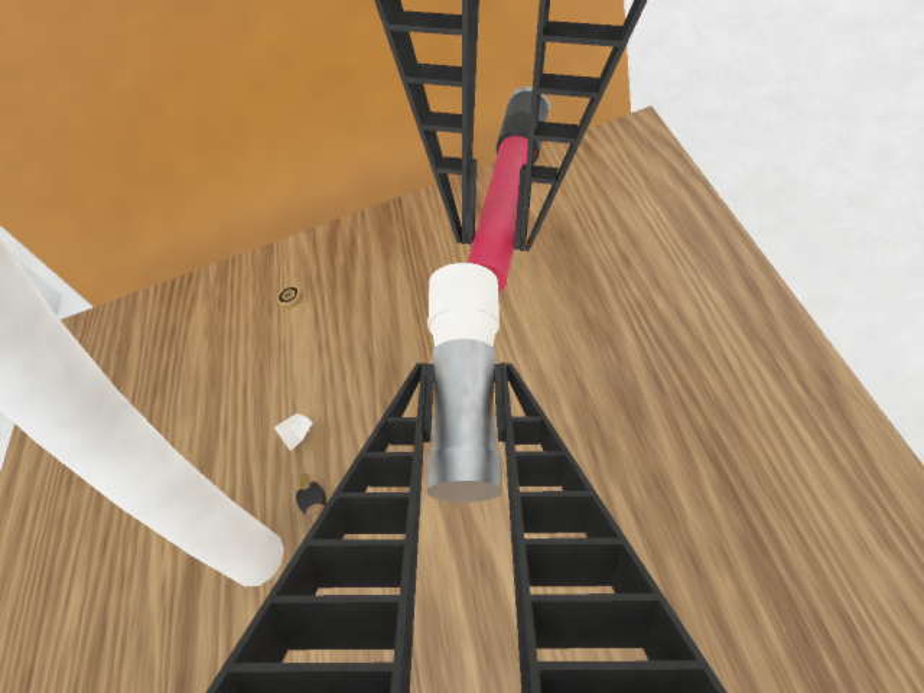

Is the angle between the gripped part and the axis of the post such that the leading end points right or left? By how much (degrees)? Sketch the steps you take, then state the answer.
Leading end at (463, 283)
50 mm back along its center line: (464, 427)
If it were straight, that would be at (426, 415)
The difference has a component of 39.4 px right
At about 3.53 px/mm, that's 39.4 / 3.53 = 11.2 mm
Its tail end leans asin(11.2 / 50) = 13° that way, so its leading end points left
Final answer: 13° left
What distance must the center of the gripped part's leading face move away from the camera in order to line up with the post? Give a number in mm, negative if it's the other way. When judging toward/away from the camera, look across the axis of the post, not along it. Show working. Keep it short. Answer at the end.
Leading end at (463, 283), post at (485, 279)
Gap along the axis ≈ 2.6 mm
Pushed straight on, it lands at (465, 277)
Its miss has a component of 2.8 px away from the camera
Scale that way ≈ 2.03 px/mm
Offset = 2.8 / 2.03 = 1.4 mm
Final answer: -1.4
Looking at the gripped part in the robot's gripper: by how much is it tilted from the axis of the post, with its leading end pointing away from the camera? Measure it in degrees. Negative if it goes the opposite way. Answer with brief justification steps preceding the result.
If it were straight, the gripped part would be seen about 50° from end-on
It's seen about 55° from end-on
Its tail end leans 55 - 50 = 5° away from the camera, so its leading end points towards the camera
Final answer: -5
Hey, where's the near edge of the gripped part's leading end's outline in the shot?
(469, 262)
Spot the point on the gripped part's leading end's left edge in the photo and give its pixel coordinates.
(429, 280)
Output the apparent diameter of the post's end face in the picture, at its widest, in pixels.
43
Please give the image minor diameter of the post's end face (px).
29
